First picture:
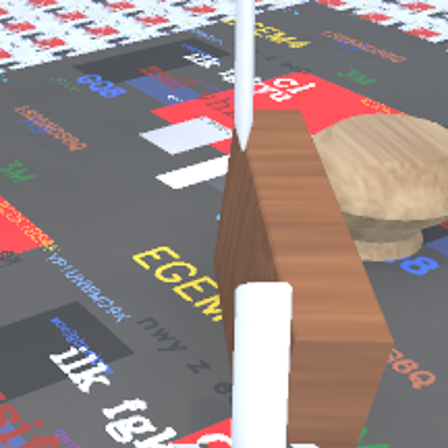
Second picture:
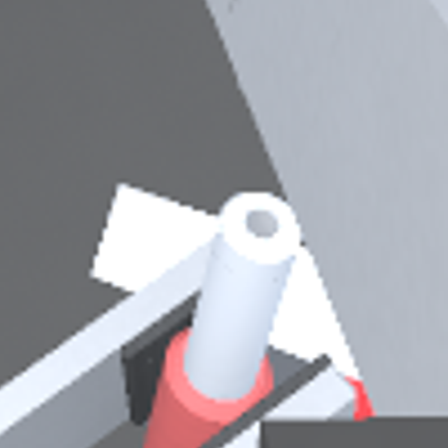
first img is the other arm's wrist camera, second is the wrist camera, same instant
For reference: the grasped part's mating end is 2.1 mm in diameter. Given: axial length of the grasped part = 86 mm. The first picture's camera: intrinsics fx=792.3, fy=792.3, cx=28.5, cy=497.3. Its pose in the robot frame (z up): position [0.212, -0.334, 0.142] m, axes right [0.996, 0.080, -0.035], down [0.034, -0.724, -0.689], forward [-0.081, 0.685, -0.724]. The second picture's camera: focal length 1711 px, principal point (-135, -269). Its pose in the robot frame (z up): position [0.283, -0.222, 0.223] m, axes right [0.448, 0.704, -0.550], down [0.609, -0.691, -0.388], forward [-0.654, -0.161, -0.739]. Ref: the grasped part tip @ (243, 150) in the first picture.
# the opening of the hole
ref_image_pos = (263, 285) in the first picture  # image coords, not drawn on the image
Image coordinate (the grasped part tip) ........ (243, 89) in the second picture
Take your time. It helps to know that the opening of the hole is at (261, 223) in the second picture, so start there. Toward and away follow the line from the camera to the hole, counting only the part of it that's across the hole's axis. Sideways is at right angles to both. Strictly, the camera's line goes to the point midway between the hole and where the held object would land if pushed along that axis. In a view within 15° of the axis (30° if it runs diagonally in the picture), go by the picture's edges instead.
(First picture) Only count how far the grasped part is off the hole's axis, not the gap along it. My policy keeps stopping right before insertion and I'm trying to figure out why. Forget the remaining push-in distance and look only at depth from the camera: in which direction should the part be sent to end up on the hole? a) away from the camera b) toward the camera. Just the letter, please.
a
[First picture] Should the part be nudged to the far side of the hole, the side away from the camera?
Yes
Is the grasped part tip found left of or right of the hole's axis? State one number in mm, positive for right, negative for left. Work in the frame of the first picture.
-3
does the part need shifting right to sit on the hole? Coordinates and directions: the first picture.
yes
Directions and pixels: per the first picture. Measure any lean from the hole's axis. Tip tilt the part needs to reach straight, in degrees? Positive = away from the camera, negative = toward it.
-4°
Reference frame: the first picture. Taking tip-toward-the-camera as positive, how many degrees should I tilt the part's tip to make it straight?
4 degrees
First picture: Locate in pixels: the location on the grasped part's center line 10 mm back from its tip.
(244, 55)
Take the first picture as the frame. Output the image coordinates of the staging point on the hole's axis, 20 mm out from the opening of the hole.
(269, 108)
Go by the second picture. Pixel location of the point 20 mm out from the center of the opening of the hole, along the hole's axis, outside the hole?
(307, 66)
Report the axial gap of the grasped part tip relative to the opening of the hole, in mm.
15 mm
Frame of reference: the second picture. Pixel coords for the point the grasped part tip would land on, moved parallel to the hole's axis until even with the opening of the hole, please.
(214, 202)
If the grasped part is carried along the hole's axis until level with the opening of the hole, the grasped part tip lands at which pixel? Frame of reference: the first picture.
(239, 282)
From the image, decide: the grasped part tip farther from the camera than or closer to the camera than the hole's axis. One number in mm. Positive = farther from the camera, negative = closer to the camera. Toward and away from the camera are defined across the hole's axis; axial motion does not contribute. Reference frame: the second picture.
0
